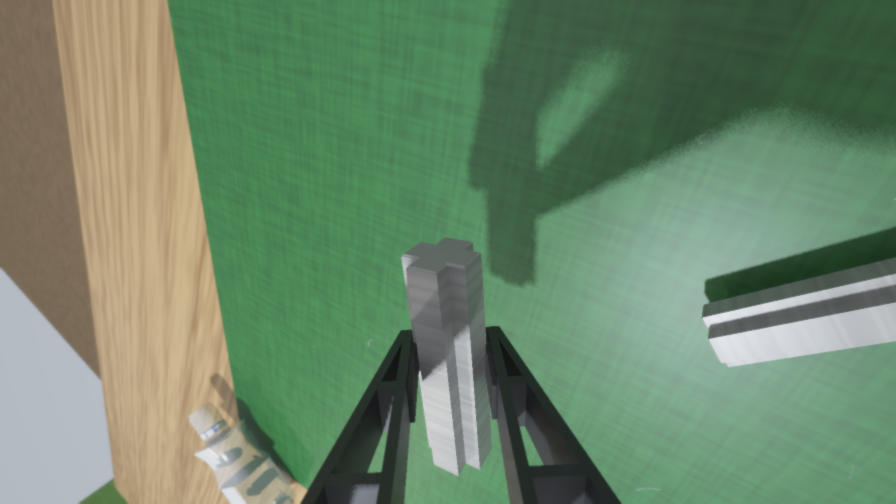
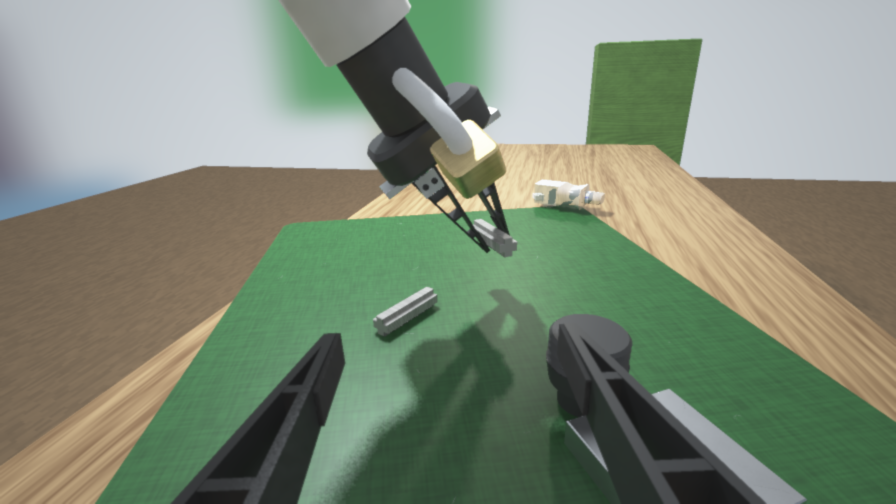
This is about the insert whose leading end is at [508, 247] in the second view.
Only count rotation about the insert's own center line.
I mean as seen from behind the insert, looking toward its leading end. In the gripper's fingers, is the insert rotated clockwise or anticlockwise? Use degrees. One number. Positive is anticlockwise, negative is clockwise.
+31.2
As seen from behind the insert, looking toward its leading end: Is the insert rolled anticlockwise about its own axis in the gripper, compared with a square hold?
yes
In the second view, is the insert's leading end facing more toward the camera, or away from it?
toward
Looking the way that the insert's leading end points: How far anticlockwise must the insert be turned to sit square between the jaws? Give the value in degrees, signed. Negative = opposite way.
-31.2
